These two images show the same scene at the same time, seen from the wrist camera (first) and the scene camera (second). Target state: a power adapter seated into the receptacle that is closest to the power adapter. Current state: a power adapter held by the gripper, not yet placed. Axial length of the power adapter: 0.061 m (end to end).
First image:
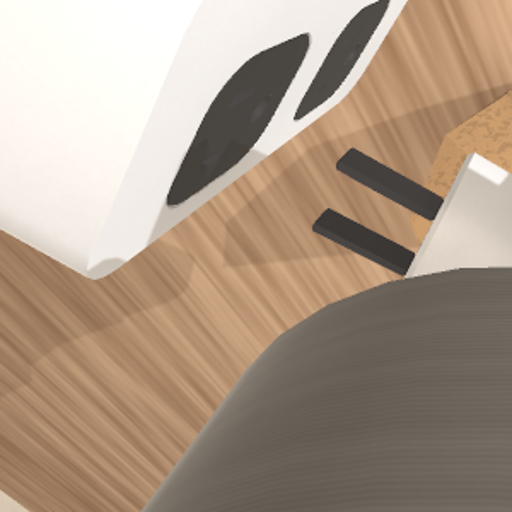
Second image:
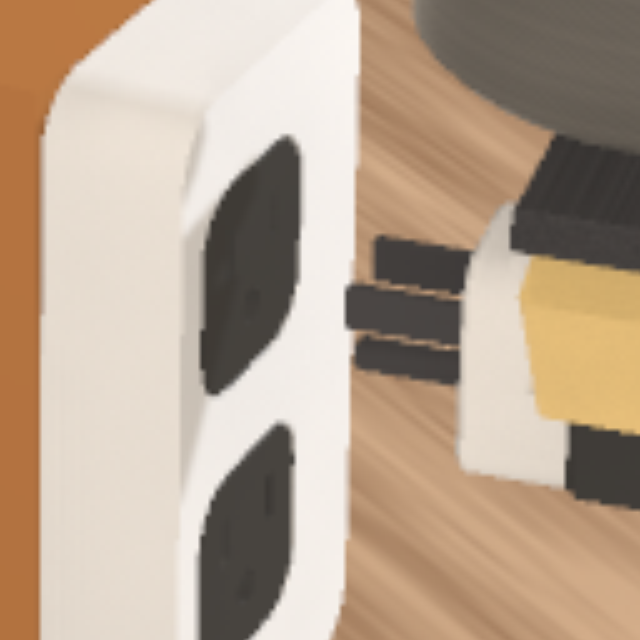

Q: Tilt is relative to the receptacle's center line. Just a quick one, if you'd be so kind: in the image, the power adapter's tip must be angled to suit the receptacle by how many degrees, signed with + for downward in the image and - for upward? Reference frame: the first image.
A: -8°
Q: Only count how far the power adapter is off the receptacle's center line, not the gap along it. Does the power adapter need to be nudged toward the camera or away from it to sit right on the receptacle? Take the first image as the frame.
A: Toward it
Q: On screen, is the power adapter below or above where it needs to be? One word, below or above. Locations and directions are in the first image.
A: above
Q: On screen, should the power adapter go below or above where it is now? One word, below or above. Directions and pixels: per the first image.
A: below
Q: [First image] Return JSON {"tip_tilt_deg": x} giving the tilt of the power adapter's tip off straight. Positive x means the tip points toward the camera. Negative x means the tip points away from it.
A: {"tip_tilt_deg": -4}
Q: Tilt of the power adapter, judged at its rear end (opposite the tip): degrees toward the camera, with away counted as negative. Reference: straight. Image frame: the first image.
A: 4°
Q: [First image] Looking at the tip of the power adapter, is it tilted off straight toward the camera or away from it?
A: Away
